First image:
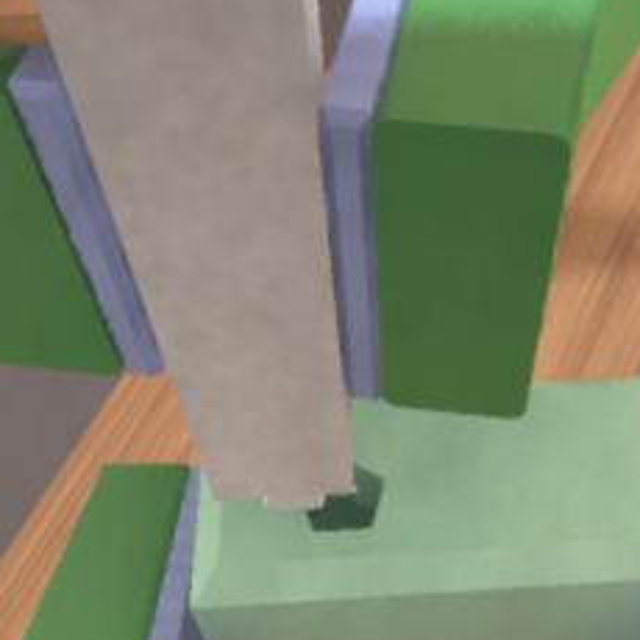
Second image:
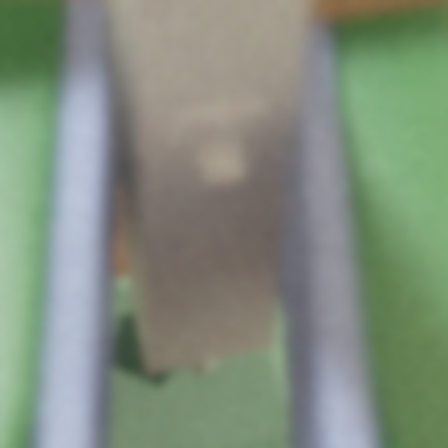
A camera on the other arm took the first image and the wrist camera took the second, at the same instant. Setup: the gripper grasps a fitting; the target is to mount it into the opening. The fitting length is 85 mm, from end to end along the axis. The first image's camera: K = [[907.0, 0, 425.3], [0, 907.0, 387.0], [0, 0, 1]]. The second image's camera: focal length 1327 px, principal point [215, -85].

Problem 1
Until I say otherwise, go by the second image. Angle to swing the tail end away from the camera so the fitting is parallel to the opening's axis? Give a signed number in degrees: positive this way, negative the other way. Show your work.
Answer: If it were straight, the fitting would be seen about 27° from end-on
It's seen about 27° from end-on
Its tail end leans 27 - 27 = 0°
Answer: 0
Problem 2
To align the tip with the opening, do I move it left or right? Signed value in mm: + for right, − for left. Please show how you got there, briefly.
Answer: Tip at [195, 337], opening at [150, 343]
Gap along the axis ≈ 1.0 mm
Pushed straight in, it lands at [195, 345]
Its miss has a component of 44.1 px right
Scale that way ≈ 15.85 px/mm
Offset = 44.1 / 15.85 = 2.8 mm
Answer: -2.8
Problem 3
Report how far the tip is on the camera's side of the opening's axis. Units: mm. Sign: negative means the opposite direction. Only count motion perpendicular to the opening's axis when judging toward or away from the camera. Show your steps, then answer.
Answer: The second image: tip at [195, 337], opening at [150, 343]
The first image: tip at [295, 479], opening at [341, 495]
Let g be the gap along the axis, d the offset away from the second image's camera, and s the offset to the right in the second image
s ≈ 2.8 mm
In the second image it looks 0.2 mm out along the axis: 0.45 g + 0.89 d - 0.03 s = 0.2
In the first image it looks 1.3 mm out along the axis: 0.5 g - 0.83 d + 0.24 s = 1.3
Solving: g = 1.0 mm, d = -0.2 mm
Answer: 0.2
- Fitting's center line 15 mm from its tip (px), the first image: [263, 318]
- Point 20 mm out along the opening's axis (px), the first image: [313, 267]
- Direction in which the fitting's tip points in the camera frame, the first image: [-0.01, 0.59, 0.81]
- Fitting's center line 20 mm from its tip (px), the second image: [198, 155]
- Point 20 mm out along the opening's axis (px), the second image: [144, 164]
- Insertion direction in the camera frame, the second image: [-0.02, 0.70, 0.71]
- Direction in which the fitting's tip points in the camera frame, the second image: [-0.02, 0.70, 0.71]
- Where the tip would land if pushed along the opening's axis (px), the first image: [297, 488]
